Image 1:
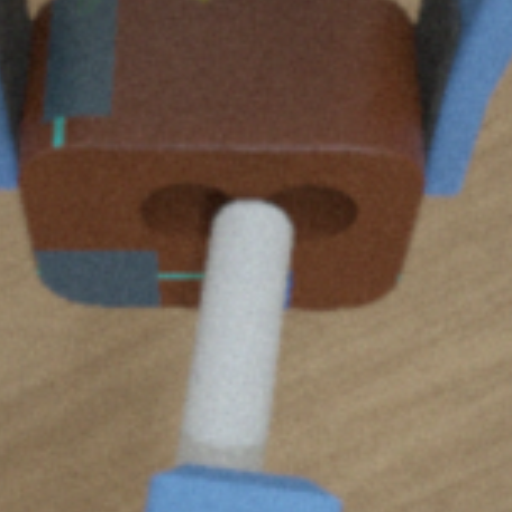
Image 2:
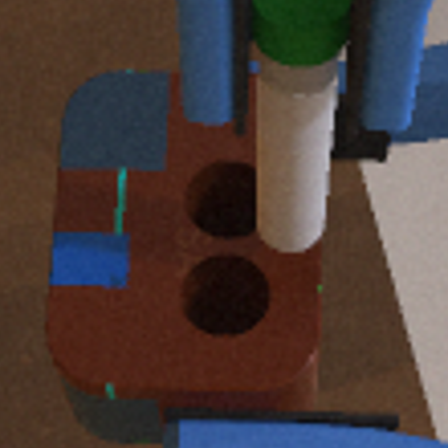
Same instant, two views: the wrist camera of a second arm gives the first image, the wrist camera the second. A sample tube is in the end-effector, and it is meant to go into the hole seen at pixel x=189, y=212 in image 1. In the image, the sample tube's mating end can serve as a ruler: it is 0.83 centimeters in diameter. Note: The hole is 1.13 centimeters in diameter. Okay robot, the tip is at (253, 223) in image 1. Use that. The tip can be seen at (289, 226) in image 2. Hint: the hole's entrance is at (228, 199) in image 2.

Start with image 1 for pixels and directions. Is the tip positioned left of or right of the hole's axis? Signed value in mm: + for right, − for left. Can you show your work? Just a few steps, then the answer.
Tip at (253, 223), hole at (189, 212)
Gap along the axis ≈ 6.6 mm
Pushed straight in, it lands at (253, 171)
Its miss has a component of 63.6 px right
Scale that way ≈ 9.12 px/mm
Offset = 63.6 / 9.12 = 7.0 mm
Final answer: 7.0
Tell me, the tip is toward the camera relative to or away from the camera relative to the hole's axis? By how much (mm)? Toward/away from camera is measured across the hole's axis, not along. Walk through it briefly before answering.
Image 1: tip at (253, 223), hole at (189, 212)
Image 2: tip at (289, 226), hole at (228, 199)
Let g be the gap along the axis, d the offset away from image 1's camera, and s the offset to the right in image 1
s ≈ 7.0 mm
In image 1 it looks 0.9 mm out along the axis: 0.83 g + 0.56 d - 0.02 s = 0.9
In image 2 it looks 7.2 mm across the axis (right is positive): -1.0 d - 0.08 s = 7.2
Solving: g = 6.5 mm, d = -7.8 mm
Final answer: 7.8 mm toward
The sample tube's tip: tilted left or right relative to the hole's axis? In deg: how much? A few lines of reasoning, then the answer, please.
Tip at (253, 223)
20 mm back along its center line: (230, 390)
If it were straight, that would be at (254, 393)
The difference has a component of 23.9 px left
At about 10.22 px/mm, that's 23.9 / 10.22 = 2.3 mm
Its back end leans asin(2.3 / 20) = 7° that way, so its tip points right
Final answer: 7° right
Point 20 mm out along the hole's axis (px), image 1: (185, 369)
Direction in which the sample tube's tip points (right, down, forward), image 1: [0.14, -0.89, 0.43]
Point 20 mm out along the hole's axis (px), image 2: (224, 118)
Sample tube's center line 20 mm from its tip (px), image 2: (295, 126)
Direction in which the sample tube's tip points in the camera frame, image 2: [-0.03, 0.44, 0.90]
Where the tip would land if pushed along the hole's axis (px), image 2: (289, 249)
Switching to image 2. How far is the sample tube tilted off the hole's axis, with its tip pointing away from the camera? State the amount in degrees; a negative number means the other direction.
-7
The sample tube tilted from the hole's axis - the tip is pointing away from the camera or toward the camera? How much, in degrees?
7° toward
